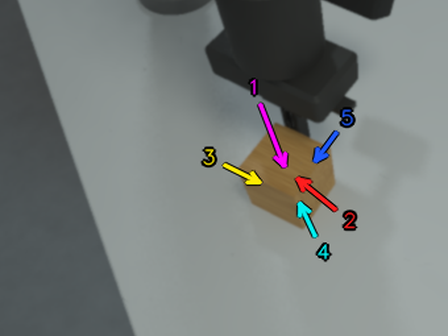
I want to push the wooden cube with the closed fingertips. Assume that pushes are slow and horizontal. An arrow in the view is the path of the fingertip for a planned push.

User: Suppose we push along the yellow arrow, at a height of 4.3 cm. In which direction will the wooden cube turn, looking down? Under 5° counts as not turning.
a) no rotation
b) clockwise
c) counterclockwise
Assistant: c

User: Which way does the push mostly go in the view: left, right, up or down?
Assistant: right
